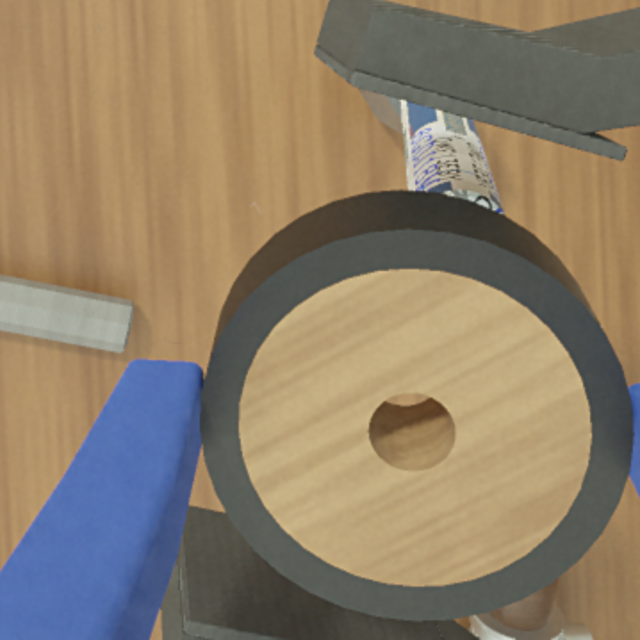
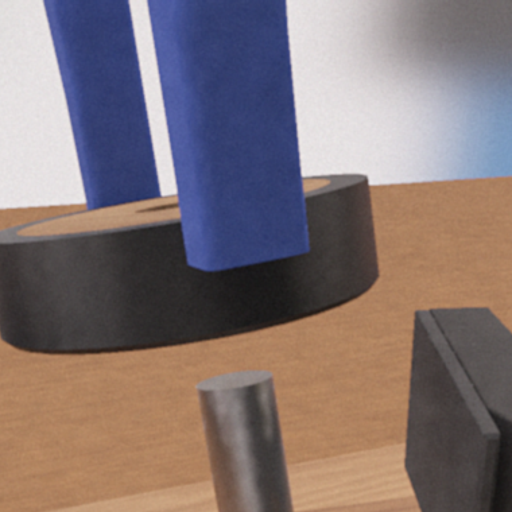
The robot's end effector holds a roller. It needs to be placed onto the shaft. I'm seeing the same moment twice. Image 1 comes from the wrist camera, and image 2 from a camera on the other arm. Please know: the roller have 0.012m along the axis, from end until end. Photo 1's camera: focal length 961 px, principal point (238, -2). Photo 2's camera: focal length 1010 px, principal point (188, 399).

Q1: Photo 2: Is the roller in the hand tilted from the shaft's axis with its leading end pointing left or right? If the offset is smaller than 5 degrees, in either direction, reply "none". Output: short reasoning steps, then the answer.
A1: Leading end at (189, 306)
10 mm back along its center line: (175, 220)
If it were straight, that would be at (174, 220)
The difference has a component of 0.9 px right
At about 8.79 px/mm, that's 0.9 / 8.79 = 0.1 mm
Its tail end leans asin(0.1 / 10) = 1° that way, so its leading end points left
=> none
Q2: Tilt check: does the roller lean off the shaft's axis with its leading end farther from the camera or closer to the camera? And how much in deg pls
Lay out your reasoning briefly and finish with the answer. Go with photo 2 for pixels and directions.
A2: If it were straight, the roller would be seen about 83° from end-on
It's seen about 80° from end-on
Its tail end leans 83 - 80 = 3° closer to the camera, so its leading end points farther from the camera
=> 3 degrees farther
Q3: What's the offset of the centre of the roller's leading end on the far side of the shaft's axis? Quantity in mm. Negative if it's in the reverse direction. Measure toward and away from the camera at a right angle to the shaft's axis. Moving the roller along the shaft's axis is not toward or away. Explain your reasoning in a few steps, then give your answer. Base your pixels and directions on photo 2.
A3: Photo 2: leading end at (189, 306), shaft at (234, 380)
Photo 1: leading end at (403, 370), shaft at (480, 330)
Let g be the gap along the axis, d the offset away from photo 2's camera, and s the offset to the right in photo 2
s ≈ -3.6 mm
In photo 2 it looks 9.3 mm out along the axis: 0.98 g + 0.2 d = 9.3
In photo 1 it looks -9.3 mm across the axis (right is positive): -0.89 d + 0.46 s = -9.3
Solving: g = 7.7 mm, d = 8.6 mm
=> 8.6
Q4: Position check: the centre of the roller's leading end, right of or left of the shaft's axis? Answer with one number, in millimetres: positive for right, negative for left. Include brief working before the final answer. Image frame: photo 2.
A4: Leading end at (189, 306), shaft at (234, 380)
Gap along the axis ≈ 7.7 mm
Pushed straight on, it lands at (200, 370)
Its miss has a component of 31.8 px left
Scale that way ≈ 8.81 px/mm
Offset = 31.8 / 8.81 = 3.6 mm
=> -3.6
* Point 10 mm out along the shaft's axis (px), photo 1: (489, 376)
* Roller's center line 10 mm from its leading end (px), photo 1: (410, 422)
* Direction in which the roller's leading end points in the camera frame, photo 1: [0.10, -0.17, 0.98]
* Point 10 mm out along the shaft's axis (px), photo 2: (219, 289)
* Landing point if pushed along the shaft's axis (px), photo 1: (402, 335)
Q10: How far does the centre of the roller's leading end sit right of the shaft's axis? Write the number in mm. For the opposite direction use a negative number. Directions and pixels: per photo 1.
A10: -9.3
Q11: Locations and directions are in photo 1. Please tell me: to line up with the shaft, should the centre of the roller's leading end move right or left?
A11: Right
